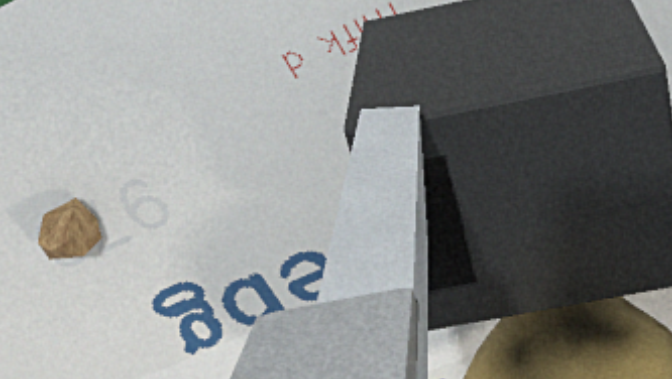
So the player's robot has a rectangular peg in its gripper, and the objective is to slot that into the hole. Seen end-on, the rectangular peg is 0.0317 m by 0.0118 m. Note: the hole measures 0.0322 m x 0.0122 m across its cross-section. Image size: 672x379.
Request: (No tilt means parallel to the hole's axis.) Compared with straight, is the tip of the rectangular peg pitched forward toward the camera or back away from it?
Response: The tip is pitched back away from the camera.
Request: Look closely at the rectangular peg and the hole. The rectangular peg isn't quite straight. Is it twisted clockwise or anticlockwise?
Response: clockwise
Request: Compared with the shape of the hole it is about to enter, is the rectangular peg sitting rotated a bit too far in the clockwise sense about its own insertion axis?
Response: Yes
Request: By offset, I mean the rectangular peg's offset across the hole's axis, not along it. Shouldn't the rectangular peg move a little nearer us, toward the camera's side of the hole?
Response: No
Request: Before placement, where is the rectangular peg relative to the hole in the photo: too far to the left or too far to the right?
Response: It's too far to the left.
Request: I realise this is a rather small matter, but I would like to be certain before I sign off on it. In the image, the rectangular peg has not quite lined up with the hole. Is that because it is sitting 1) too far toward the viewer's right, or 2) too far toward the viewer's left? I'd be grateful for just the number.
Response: 2
